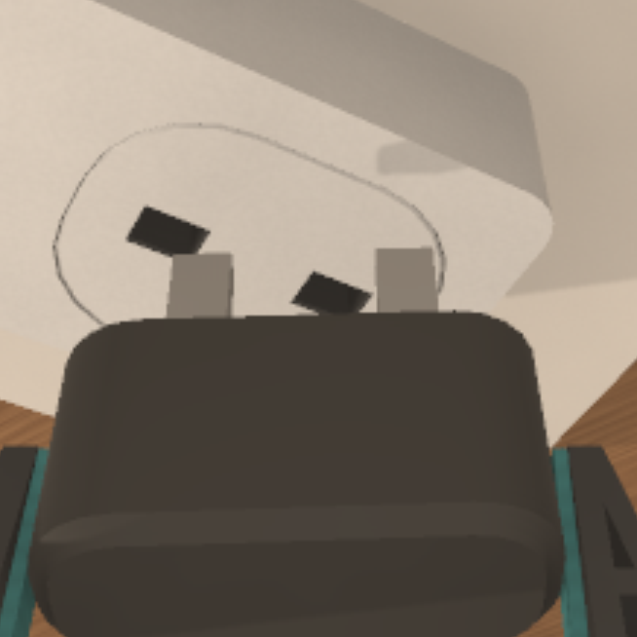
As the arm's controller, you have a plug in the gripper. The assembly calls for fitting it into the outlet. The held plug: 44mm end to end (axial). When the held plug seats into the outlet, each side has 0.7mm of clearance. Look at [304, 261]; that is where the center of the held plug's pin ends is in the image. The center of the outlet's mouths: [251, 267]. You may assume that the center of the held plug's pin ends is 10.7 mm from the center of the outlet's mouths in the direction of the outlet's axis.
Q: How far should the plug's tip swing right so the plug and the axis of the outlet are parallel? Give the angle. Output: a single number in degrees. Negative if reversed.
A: 0.4
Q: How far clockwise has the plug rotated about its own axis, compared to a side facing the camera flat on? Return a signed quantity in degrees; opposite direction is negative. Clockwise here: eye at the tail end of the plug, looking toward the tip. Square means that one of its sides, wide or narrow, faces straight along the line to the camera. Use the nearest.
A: -3.1
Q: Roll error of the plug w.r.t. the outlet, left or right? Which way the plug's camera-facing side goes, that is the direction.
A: Left
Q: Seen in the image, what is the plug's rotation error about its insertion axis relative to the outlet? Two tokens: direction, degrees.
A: anticlockwise 29.8
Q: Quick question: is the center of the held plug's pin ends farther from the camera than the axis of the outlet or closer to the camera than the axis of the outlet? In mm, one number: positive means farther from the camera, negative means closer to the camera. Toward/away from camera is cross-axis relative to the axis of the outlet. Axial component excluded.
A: -11.1
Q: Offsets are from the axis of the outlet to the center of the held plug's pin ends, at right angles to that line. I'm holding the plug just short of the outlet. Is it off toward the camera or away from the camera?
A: It's off toward the camera.
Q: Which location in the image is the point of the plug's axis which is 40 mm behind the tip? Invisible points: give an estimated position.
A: [300, 564]
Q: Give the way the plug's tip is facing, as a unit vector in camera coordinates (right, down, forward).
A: [-0.04, -0.66, 0.75]
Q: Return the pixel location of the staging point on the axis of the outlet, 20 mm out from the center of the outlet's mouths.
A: [243, 390]
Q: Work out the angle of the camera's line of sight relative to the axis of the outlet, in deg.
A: 42.5 degrees
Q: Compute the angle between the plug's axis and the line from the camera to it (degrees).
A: 41.9 degrees
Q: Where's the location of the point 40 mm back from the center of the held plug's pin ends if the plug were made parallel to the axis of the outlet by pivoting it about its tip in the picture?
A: [296, 565]
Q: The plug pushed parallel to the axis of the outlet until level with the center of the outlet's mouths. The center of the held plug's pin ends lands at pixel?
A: [305, 199]
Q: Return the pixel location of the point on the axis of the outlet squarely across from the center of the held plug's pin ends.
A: [247, 330]
